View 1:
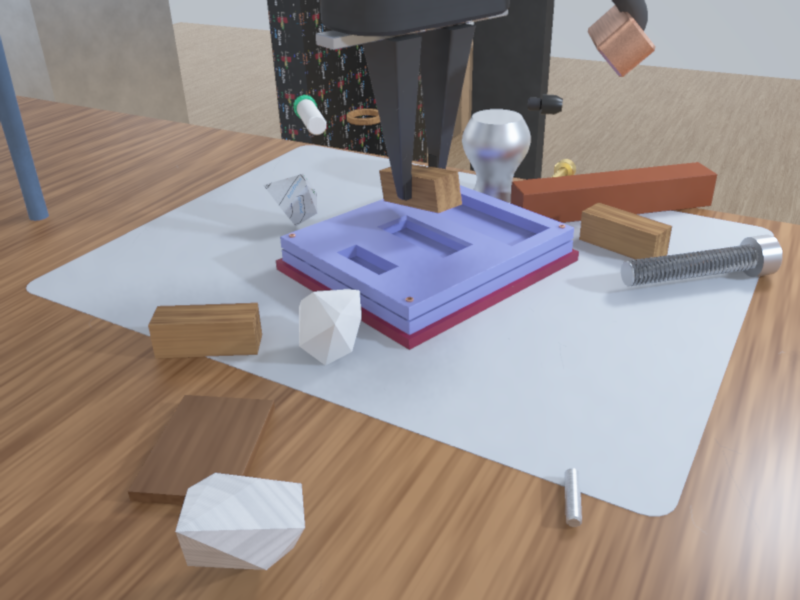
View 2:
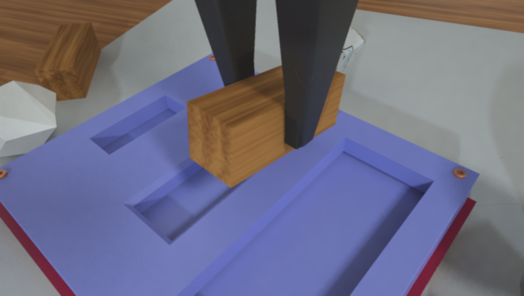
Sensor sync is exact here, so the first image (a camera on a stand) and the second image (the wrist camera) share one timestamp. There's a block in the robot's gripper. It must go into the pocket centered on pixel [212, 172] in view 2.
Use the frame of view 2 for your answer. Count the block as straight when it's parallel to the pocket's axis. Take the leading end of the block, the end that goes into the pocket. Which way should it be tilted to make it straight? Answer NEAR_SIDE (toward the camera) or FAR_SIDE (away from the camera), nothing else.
FAR_SIDE

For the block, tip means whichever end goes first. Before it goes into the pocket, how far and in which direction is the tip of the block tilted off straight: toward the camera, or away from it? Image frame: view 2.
7° toward the camera

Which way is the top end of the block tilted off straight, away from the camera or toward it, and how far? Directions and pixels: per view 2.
Away from the camera, 7 degrees

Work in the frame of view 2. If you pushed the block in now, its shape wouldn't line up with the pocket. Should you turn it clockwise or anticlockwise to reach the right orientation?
Turn it anticlockwise.

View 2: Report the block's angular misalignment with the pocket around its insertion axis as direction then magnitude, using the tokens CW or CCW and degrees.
CW 2

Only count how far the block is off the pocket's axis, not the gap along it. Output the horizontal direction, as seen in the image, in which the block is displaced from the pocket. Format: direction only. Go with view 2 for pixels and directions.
right

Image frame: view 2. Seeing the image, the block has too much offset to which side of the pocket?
The right

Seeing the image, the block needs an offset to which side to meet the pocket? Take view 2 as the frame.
The left

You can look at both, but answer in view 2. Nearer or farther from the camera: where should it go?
nearer

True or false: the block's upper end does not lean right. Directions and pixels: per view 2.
false

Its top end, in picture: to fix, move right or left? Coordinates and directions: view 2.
left

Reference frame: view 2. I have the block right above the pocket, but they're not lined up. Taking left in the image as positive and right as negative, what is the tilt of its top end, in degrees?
-7°
